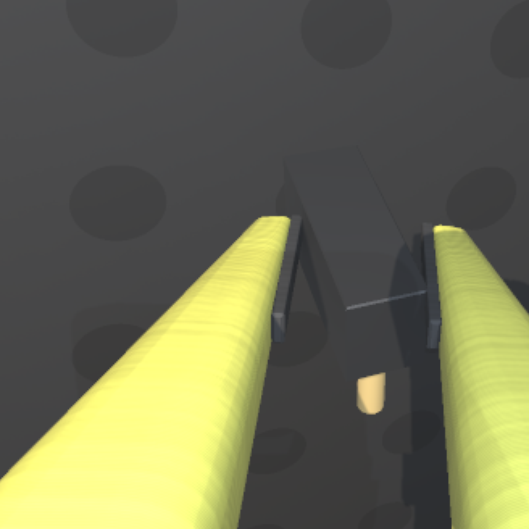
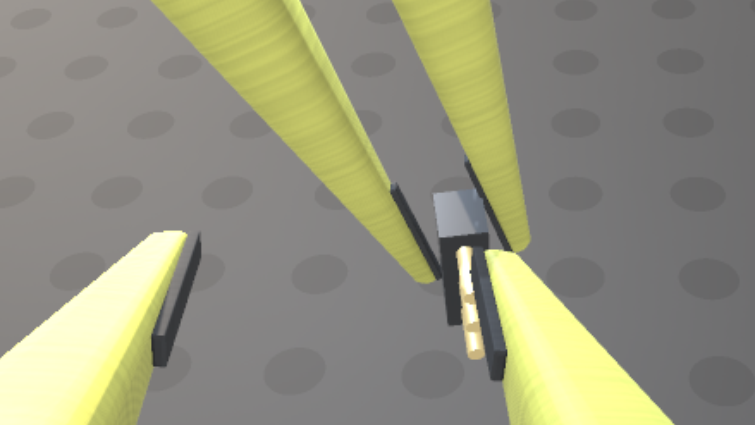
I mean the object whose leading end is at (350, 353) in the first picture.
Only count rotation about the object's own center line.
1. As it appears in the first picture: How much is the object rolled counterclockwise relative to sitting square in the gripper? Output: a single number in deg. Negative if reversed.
19
